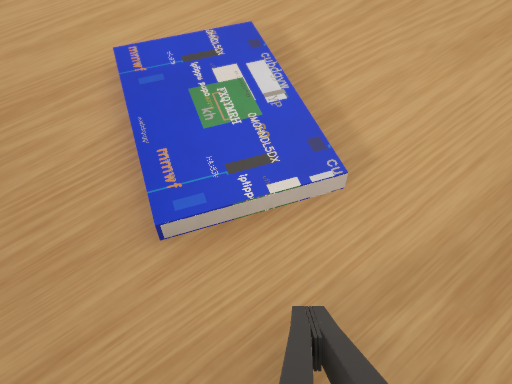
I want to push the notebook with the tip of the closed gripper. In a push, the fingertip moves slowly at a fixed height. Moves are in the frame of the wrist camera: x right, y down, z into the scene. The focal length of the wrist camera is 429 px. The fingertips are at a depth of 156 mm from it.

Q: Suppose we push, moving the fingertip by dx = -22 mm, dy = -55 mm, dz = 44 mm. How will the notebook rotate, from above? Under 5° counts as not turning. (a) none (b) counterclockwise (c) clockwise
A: a

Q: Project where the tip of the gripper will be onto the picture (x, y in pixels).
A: (249, 175)
